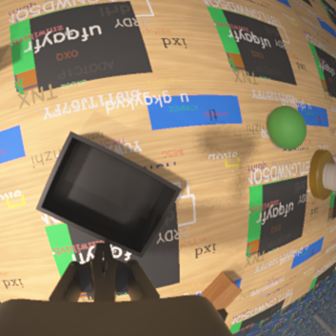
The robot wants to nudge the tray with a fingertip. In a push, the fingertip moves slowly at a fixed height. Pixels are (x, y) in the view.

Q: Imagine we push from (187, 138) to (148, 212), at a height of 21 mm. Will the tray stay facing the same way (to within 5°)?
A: No.
